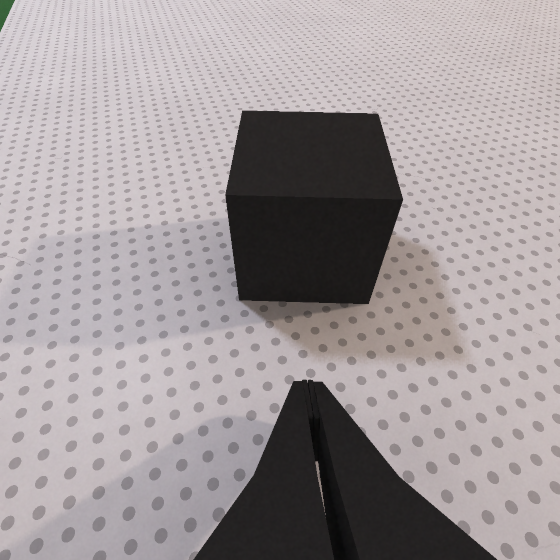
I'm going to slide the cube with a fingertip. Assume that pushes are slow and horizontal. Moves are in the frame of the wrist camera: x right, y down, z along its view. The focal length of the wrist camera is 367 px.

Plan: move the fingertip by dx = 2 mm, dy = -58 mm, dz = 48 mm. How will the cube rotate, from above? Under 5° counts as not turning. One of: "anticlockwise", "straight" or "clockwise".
straight

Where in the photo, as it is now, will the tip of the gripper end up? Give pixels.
[303, 243]

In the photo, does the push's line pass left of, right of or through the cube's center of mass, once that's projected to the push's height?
Through it
